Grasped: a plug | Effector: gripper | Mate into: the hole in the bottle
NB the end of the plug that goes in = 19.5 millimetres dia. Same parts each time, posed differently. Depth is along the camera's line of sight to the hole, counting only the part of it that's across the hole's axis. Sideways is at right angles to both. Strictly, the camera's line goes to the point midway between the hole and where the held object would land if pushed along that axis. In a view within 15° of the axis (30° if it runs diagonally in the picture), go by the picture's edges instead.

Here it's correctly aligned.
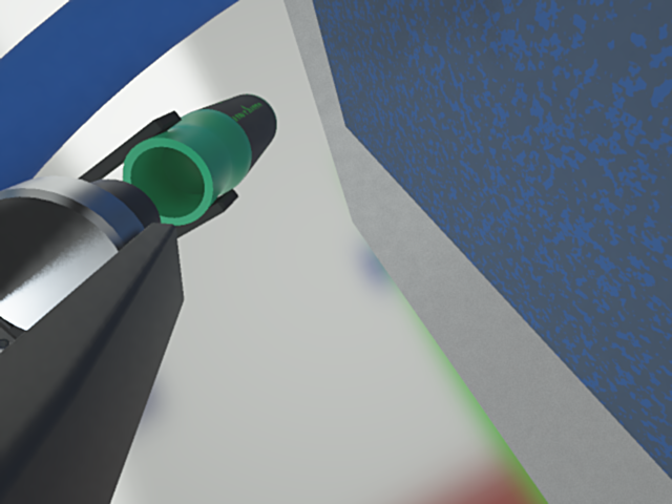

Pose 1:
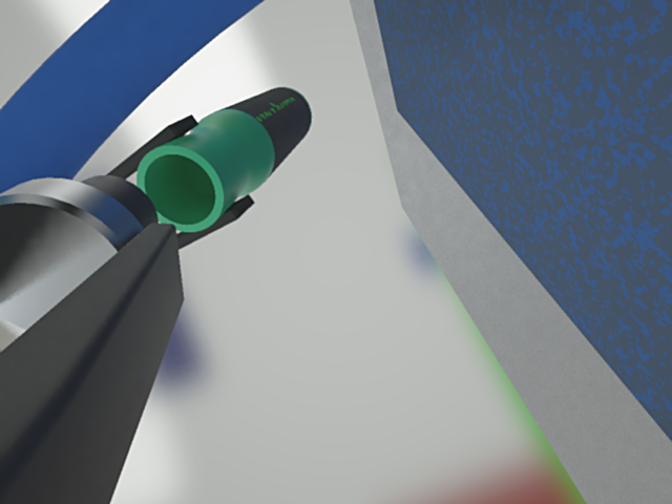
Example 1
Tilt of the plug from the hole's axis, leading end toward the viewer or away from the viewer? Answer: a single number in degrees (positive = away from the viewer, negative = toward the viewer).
7
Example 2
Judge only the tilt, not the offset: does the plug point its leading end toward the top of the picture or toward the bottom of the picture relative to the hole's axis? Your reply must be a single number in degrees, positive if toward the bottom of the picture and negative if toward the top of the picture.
-6
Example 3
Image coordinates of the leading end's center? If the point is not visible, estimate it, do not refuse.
(115, 216)
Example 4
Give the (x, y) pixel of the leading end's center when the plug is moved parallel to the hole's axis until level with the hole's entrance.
(174, 178)
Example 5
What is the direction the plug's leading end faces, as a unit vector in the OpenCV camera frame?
[-0.04, -0.47, 0.88]

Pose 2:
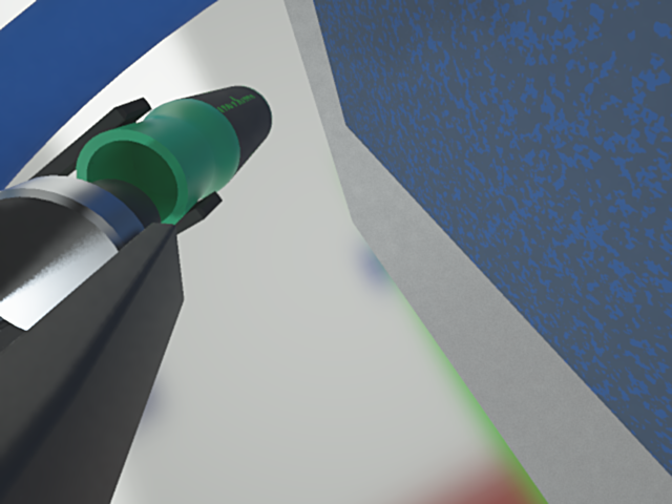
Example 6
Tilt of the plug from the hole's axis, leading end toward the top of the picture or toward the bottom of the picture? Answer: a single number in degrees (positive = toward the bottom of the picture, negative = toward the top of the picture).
0
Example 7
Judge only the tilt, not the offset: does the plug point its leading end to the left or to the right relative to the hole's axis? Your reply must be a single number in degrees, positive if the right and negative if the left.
0
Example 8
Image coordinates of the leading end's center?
(118, 220)
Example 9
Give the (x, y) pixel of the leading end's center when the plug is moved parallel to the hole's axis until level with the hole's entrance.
(136, 207)
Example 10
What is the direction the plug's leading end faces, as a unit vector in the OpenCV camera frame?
[-0.01, -0.42, 0.91]

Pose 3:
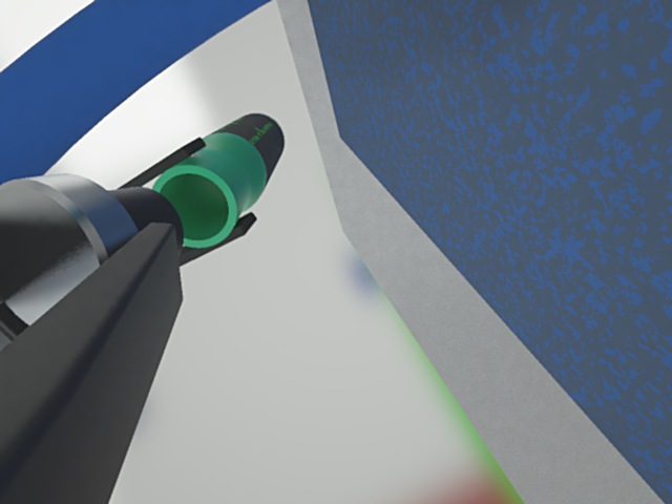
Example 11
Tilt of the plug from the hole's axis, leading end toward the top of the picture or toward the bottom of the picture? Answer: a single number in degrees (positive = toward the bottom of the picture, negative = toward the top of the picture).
5
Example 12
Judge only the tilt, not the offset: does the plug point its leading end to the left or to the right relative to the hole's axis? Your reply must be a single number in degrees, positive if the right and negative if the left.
19
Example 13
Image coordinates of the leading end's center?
(148, 228)
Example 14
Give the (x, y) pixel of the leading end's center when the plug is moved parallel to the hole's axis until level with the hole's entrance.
(191, 190)
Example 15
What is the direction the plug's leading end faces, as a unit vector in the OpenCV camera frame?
[0.30, -0.29, 0.91]

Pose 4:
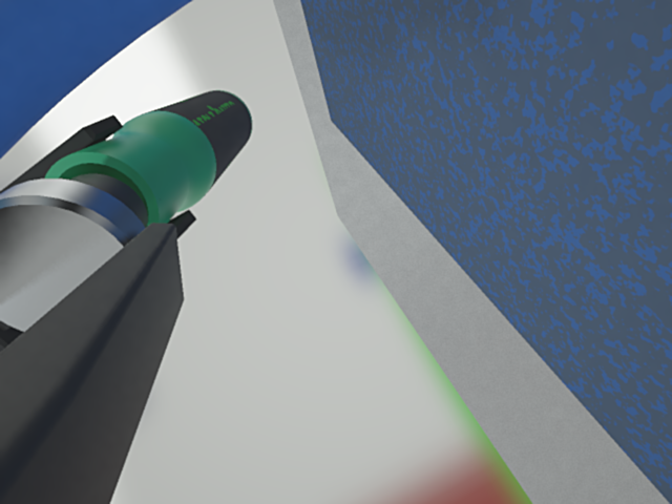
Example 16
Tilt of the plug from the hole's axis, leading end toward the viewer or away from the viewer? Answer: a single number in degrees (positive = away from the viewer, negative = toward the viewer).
4
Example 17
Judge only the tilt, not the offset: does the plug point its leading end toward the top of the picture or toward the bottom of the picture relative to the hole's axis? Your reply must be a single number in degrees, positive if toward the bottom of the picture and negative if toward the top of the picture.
-7
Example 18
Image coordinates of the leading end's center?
(102, 214)
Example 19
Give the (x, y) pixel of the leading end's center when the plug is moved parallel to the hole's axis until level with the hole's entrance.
(112, 206)
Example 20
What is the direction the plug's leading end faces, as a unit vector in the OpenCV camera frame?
[-0.16, -0.49, 0.86]

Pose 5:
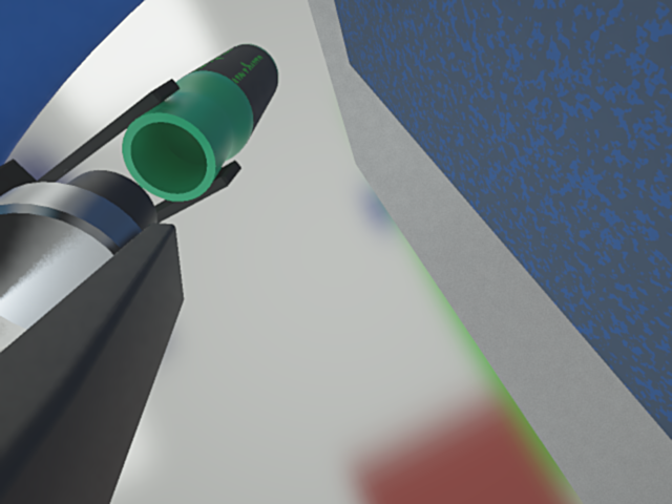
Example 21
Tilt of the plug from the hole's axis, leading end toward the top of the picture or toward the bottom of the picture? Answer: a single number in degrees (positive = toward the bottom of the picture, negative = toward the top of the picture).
-1
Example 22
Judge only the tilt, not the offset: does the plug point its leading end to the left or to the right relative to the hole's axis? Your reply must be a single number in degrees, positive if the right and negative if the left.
-2
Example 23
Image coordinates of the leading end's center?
(112, 210)
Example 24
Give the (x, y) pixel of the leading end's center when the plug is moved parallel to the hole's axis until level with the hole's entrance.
(162, 159)
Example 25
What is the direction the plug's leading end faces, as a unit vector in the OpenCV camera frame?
[-0.04, -0.56, 0.83]

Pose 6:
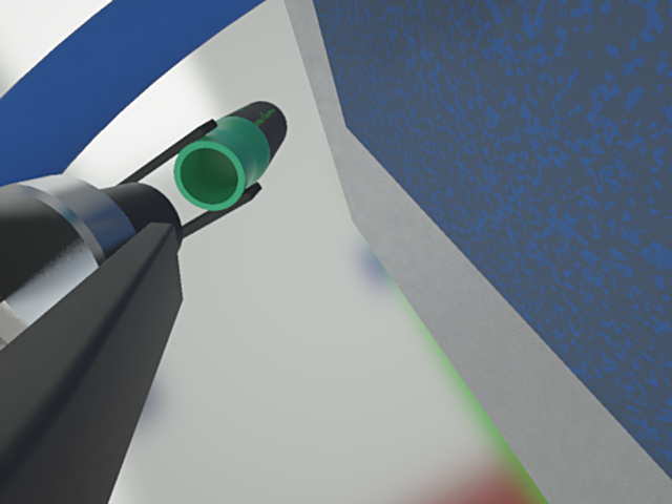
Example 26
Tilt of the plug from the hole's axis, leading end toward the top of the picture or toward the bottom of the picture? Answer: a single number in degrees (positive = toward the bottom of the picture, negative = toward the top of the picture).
2
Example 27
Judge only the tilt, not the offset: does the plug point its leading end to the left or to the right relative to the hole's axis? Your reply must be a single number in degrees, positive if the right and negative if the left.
18
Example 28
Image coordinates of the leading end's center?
(146, 224)
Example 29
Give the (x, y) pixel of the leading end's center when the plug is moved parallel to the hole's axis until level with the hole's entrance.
(217, 162)
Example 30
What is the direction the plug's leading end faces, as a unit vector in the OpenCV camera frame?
[0.29, -0.36, 0.89]

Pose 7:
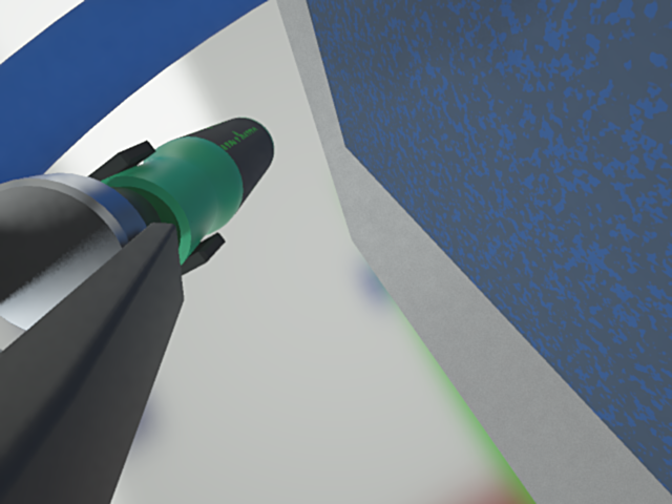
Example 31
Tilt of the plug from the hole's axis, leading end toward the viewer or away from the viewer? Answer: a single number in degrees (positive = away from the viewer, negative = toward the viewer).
3
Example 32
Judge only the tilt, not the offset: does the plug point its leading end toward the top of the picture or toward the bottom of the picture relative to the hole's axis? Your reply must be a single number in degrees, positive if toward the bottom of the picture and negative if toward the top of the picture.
4
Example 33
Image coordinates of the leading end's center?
(120, 228)
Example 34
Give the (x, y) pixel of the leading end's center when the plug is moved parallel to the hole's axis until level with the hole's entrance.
(126, 224)
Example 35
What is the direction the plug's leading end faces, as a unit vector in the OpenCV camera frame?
[-0.02, -0.30, 0.95]
